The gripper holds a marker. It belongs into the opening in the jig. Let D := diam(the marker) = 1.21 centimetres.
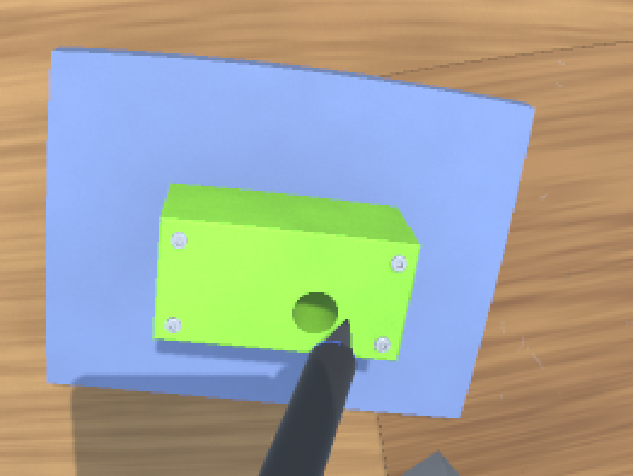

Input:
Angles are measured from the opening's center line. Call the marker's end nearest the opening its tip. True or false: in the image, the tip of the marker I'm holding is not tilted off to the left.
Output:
True
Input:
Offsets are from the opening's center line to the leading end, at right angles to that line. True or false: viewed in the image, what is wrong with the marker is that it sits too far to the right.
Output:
True
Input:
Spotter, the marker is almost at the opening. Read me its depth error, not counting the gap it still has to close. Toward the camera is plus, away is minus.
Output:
-2.7 mm
